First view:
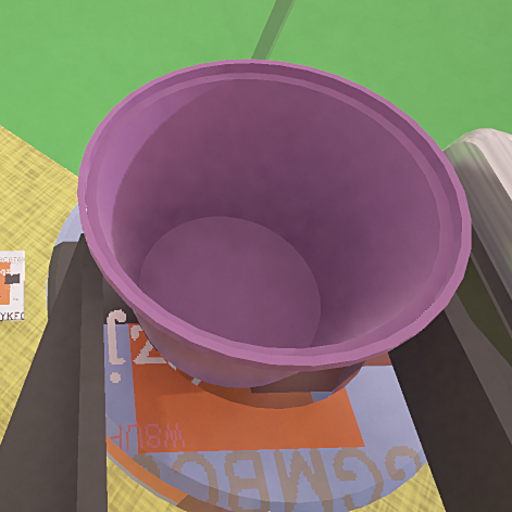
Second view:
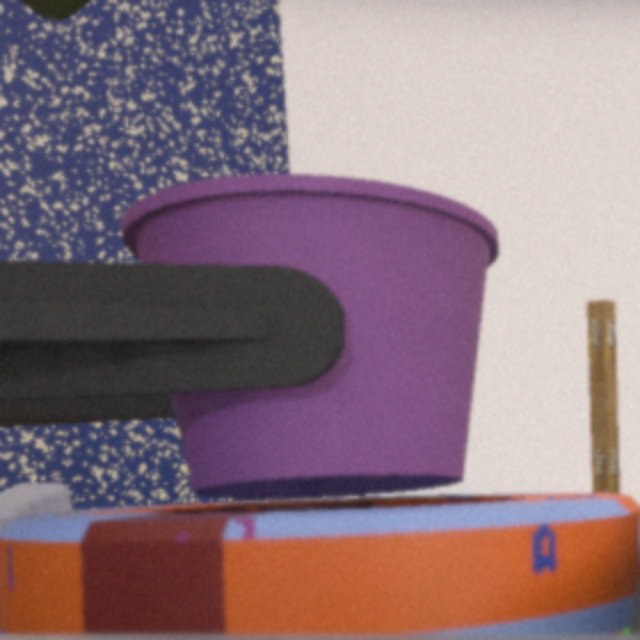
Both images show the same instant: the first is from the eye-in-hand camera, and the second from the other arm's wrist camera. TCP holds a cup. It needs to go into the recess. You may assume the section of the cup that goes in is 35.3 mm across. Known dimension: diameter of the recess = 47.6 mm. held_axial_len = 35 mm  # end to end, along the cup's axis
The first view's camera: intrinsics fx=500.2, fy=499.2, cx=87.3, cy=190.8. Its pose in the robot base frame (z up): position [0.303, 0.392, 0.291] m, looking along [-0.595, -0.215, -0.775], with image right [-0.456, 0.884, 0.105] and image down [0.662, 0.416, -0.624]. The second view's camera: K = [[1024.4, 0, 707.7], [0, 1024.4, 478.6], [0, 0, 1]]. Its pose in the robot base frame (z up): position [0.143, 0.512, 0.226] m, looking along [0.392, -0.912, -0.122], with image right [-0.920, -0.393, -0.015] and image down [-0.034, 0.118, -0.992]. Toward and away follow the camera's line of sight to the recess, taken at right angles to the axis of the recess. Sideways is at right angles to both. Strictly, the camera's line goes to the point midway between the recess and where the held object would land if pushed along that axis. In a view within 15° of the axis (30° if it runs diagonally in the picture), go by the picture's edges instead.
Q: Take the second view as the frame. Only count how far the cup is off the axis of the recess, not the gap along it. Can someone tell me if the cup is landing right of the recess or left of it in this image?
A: It's landing left of it.
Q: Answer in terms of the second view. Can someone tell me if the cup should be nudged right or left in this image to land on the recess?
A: It should be nudged right.
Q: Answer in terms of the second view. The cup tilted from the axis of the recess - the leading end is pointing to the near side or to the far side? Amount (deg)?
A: Near side, 6 degrees
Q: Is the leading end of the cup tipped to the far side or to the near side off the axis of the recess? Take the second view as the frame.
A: Near side
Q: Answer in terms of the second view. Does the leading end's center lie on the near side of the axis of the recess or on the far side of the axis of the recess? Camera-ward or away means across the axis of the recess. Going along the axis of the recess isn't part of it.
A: Far side
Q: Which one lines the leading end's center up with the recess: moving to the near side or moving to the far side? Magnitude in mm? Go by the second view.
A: Near side, 6 mm
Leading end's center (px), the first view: [226, 292]
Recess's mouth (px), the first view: [248, 282]
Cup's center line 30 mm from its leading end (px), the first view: [253, 202]
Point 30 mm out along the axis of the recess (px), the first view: [297, 187]
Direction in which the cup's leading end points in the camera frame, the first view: [0.09, 0.59, 0.80]
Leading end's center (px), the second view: [334, 487]
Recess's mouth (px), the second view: [346, 503]
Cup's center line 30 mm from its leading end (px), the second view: [323, 276]
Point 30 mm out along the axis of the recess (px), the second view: [339, 280]
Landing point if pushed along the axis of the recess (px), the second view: [334, 502]
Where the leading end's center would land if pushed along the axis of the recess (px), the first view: [223, 297]
